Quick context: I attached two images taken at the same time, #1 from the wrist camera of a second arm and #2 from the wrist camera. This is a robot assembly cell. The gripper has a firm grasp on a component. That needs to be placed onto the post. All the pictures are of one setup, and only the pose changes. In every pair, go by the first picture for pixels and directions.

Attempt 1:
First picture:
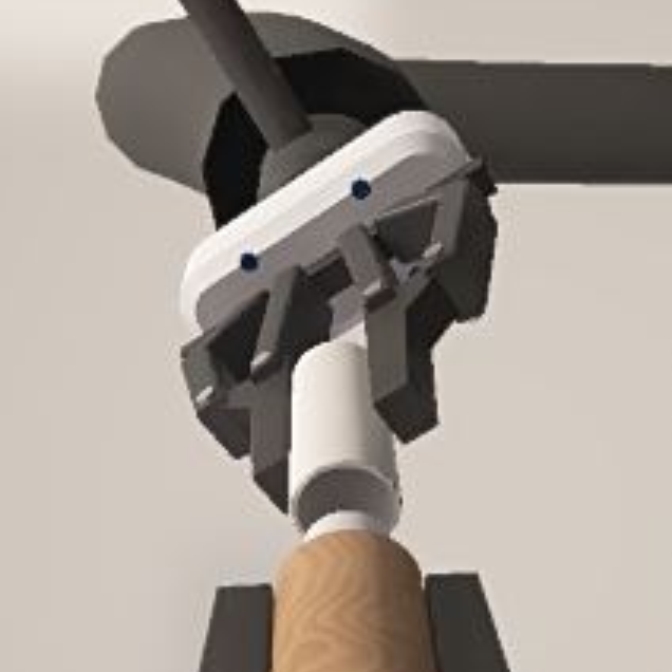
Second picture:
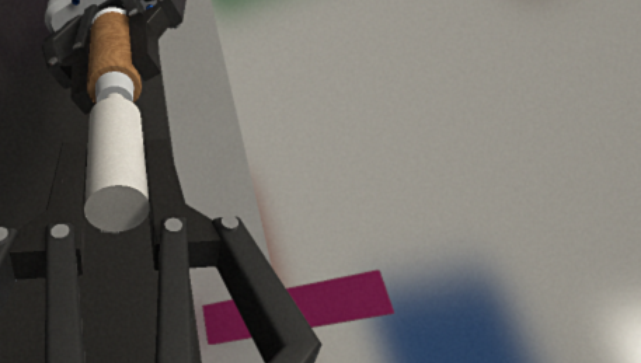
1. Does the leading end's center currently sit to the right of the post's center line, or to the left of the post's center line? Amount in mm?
0.0 mm
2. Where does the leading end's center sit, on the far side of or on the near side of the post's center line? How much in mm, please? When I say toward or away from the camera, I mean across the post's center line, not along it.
0.0 mm
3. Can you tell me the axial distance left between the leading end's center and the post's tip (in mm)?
4.7

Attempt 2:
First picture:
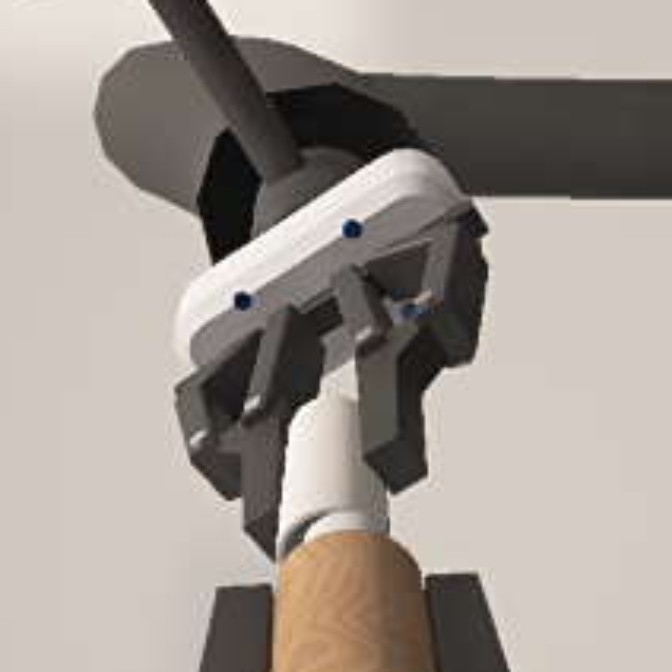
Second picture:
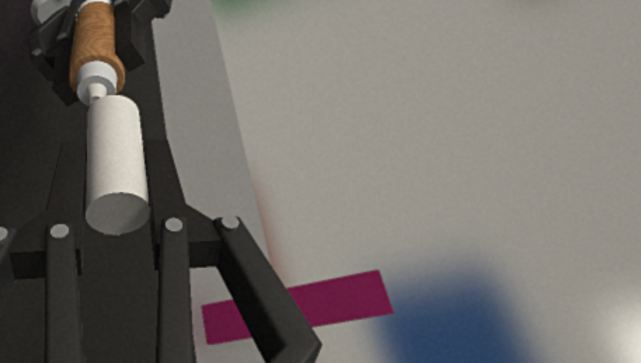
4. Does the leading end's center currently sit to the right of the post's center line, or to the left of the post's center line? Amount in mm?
2.5 mm left
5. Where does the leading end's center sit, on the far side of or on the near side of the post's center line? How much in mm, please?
7.6 mm to the far side
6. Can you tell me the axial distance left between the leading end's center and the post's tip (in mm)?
1.8

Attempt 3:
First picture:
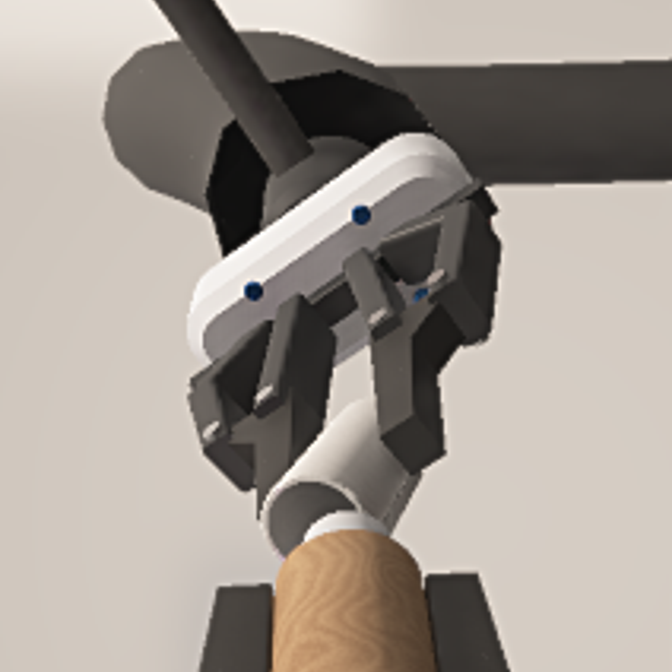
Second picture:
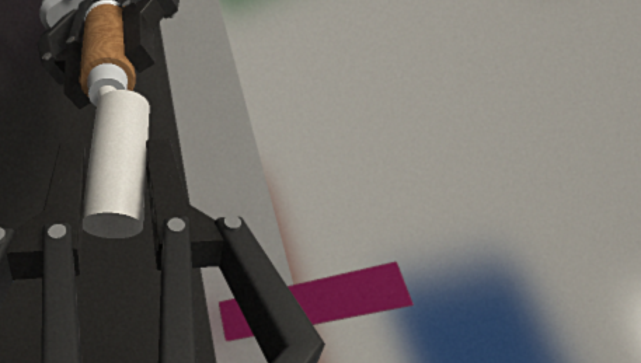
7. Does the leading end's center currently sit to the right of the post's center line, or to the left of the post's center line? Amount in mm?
5.3 mm left
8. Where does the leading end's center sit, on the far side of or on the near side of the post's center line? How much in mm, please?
2.6 mm to the far side
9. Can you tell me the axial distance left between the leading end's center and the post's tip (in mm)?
3.2

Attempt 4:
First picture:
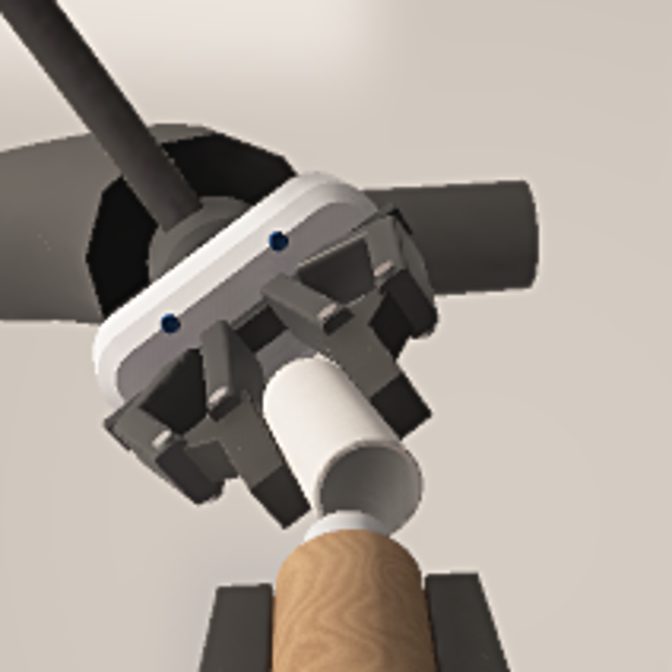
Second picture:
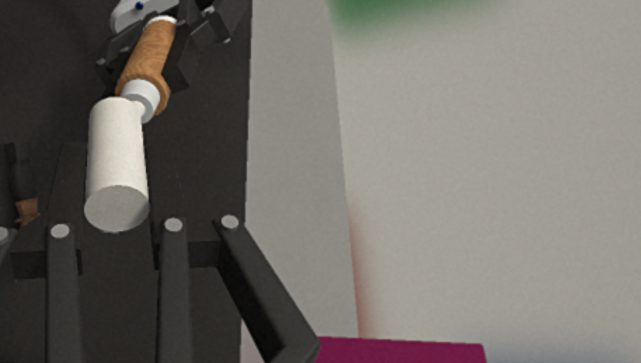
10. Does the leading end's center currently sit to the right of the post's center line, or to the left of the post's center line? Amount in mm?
4.1 mm right
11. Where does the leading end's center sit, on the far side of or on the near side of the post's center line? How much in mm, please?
4.2 mm to the near side
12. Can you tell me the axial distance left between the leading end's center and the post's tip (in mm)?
2.9
